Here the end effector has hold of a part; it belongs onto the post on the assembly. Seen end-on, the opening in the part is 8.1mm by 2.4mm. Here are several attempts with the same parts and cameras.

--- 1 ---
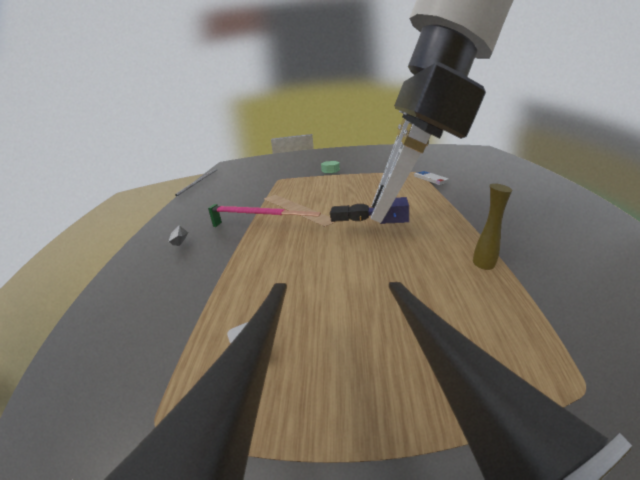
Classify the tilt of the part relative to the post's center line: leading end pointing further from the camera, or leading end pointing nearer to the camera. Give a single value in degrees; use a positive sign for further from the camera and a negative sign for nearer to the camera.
-5
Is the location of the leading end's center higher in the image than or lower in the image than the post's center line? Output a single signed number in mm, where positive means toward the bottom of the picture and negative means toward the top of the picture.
-1.1
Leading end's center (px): x=331, y=214
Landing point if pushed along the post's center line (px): x=320, y=213
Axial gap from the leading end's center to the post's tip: 11.2 mm

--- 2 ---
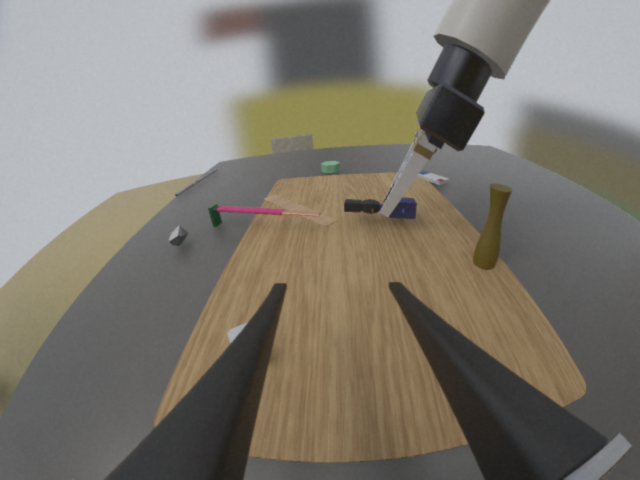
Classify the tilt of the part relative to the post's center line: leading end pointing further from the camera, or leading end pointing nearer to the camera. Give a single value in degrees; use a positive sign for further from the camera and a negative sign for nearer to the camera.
-9
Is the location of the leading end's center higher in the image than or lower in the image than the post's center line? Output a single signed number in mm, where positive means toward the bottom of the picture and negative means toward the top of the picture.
-10.7
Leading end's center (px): x=344, y=205
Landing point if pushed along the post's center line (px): x=328, y=204
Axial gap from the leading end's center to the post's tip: 17.7 mm

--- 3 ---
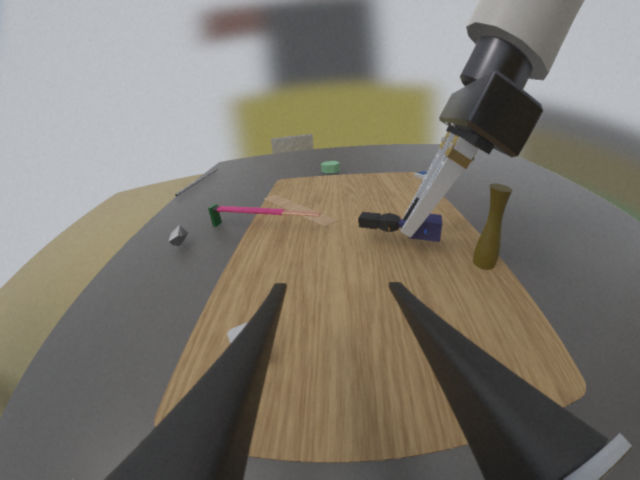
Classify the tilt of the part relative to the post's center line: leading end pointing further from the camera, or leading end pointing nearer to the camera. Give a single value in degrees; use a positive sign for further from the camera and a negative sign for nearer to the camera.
3
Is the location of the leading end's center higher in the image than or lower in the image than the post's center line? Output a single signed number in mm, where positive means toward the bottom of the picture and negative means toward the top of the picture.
1.9
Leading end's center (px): x=360, y=219
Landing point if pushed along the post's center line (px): x=318, y=216
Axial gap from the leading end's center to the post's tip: 40.7 mm

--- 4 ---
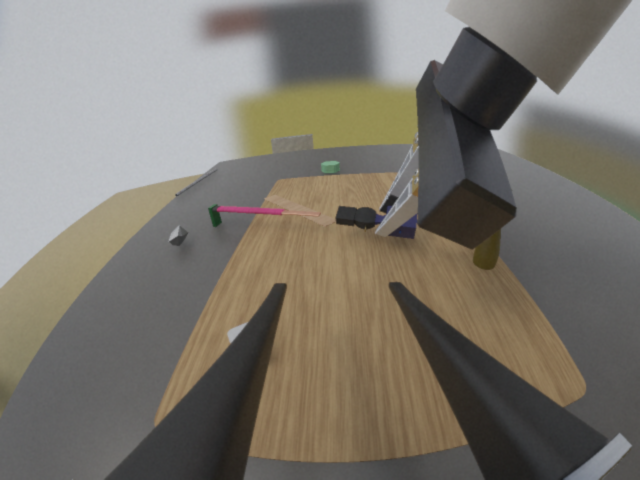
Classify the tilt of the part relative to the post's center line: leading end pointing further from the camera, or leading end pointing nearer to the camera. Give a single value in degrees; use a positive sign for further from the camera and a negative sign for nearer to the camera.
-2
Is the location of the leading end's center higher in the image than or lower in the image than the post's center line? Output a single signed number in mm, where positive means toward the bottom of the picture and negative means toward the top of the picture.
-0.7
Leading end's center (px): x=337, y=214
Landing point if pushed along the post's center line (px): x=319, y=213
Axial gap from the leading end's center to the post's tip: 18.3 mm

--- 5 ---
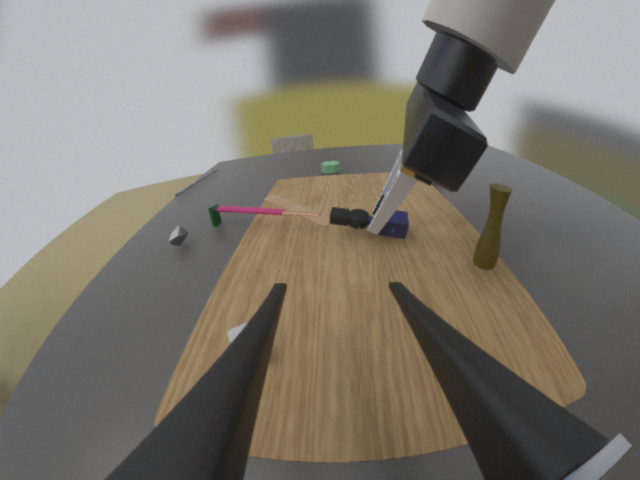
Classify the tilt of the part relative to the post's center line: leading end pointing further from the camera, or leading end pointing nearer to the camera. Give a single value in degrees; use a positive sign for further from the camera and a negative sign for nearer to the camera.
-10
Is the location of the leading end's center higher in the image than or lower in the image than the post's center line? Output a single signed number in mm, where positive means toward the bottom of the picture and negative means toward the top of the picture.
0.1
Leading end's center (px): x=330, y=215
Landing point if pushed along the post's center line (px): x=319, y=214
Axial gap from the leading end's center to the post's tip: 11.0 mm

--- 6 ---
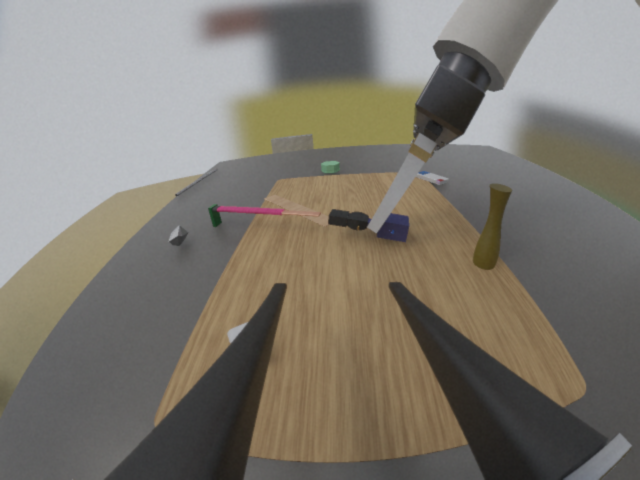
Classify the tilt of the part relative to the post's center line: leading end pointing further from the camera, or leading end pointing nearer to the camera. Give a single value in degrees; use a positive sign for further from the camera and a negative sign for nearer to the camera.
-7
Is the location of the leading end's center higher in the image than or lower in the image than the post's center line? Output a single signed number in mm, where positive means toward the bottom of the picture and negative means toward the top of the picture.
1.3
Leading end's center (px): x=330, y=216
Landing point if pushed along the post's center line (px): x=318, y=215
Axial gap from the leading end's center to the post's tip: 11.5 mm

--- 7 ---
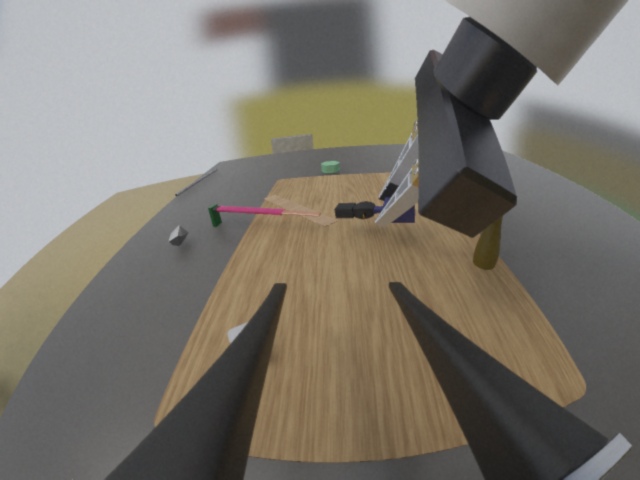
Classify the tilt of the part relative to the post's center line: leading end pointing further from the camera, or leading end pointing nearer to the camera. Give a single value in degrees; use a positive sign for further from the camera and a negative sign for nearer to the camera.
3
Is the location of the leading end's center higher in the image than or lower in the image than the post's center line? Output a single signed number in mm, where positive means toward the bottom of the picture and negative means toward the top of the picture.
-4.6
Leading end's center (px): x=337, y=210
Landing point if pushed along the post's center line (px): x=320, y=209
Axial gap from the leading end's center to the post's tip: 16.7 mm

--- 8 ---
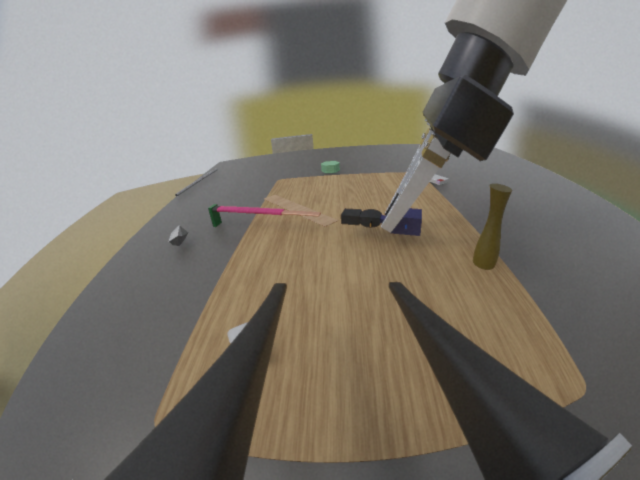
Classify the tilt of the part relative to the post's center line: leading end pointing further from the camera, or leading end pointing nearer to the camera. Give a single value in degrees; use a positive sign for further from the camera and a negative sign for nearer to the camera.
0
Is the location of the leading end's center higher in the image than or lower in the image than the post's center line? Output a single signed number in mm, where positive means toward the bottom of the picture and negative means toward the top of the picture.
0.0
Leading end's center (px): x=342, y=216
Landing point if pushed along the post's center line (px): x=319, y=214
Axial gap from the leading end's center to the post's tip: 23.0 mm
